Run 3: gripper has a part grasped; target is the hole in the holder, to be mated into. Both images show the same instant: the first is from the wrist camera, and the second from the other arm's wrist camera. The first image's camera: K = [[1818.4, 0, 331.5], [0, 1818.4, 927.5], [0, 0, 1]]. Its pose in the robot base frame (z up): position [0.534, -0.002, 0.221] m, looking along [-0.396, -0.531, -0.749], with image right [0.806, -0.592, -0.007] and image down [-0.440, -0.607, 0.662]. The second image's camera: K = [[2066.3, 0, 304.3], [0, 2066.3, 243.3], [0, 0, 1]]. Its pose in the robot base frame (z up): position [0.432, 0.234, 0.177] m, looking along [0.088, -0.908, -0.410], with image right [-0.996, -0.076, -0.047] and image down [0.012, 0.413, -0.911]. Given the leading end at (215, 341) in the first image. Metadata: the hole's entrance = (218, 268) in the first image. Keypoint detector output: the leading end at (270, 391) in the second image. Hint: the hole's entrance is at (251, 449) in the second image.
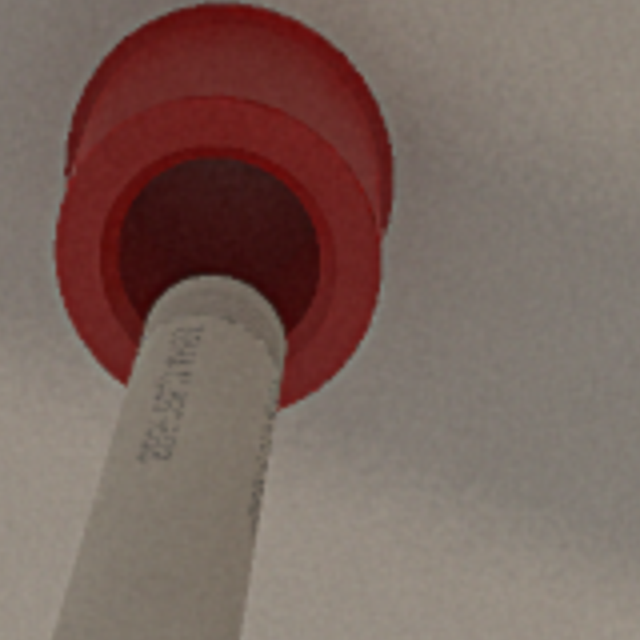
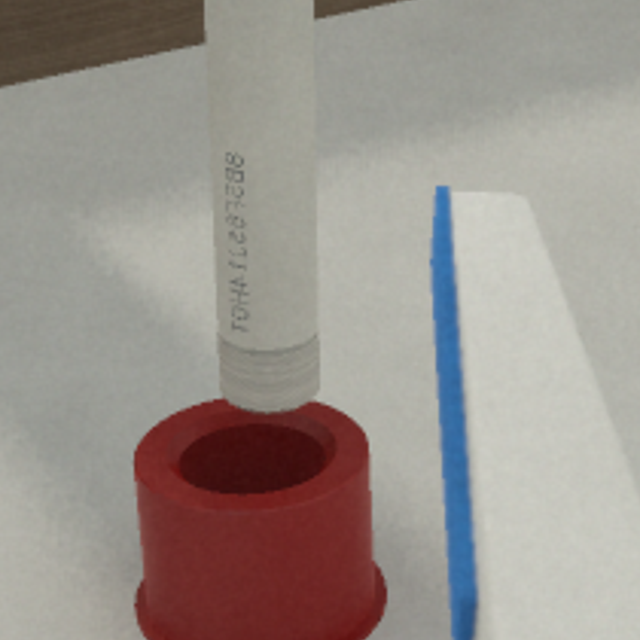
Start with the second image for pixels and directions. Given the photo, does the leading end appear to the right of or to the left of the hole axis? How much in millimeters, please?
right, 4 mm
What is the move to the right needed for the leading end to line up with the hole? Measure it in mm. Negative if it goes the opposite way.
-4
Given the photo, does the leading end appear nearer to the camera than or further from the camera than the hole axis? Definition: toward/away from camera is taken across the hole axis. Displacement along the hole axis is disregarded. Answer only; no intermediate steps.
further
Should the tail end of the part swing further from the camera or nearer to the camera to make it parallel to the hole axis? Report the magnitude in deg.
further, 2°
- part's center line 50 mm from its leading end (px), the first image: (166, 557)
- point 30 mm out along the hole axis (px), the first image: (203, 377)
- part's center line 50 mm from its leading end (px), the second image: (261, 110)
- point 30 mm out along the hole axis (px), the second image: (240, 285)
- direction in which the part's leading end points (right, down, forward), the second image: [0.02, 0.90, 0.44]
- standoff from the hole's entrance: 9 mm
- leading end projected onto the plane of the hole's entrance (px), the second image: (272, 436)
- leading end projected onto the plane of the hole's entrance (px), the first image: (219, 312)
